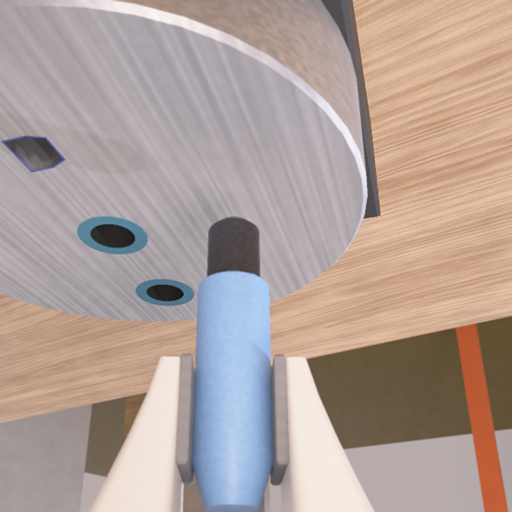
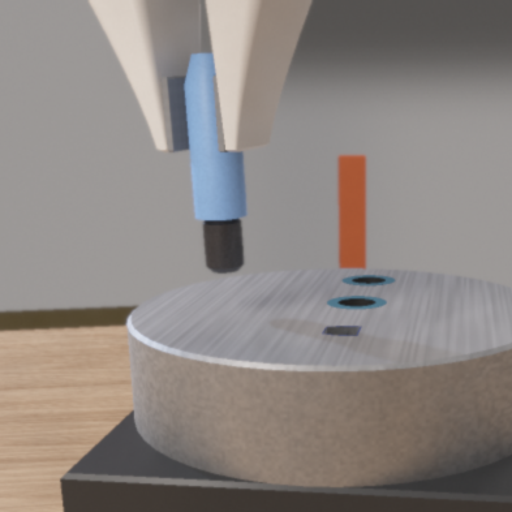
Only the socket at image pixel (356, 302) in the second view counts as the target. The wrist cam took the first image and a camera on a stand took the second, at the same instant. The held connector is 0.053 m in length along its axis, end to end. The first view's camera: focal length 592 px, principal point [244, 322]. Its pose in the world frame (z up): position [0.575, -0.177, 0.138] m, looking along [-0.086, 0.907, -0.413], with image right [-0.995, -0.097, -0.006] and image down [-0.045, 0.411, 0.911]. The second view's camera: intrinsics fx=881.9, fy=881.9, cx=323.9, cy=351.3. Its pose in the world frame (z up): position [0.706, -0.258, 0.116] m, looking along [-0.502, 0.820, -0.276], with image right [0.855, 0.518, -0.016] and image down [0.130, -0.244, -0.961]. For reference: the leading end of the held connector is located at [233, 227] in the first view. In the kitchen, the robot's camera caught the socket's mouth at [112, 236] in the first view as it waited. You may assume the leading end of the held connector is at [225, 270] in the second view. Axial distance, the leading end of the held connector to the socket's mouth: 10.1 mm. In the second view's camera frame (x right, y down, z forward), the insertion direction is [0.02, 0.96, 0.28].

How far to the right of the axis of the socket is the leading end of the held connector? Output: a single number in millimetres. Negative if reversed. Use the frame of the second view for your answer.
-34.0

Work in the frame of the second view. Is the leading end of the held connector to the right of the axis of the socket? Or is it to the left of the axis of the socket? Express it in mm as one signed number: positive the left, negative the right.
34.0

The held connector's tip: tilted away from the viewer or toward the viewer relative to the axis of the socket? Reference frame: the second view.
away

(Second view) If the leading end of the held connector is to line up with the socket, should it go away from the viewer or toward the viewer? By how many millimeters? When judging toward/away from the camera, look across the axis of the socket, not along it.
3.6 mm away

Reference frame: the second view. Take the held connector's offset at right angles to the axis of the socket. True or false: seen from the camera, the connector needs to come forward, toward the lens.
False

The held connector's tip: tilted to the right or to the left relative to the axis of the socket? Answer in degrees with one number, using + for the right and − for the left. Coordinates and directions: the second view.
1

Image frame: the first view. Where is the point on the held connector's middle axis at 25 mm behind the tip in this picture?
[233, 344]

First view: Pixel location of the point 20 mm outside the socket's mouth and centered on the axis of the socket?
[103, 314]

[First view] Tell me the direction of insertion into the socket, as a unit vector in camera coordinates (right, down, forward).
[0.01, -0.91, 0.41]

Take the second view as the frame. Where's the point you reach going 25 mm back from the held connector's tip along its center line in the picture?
[218, 171]

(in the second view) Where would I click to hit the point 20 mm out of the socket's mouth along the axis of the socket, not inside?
[356, 227]

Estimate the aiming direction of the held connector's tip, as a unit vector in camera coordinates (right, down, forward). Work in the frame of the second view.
[0.04, 0.95, 0.31]

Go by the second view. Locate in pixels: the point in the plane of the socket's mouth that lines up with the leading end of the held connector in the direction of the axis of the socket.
[227, 308]

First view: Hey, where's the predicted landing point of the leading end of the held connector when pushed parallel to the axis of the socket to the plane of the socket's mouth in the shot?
[234, 184]

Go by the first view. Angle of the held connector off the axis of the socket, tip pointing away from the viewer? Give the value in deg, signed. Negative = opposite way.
2

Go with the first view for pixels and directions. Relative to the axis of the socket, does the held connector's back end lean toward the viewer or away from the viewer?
toward
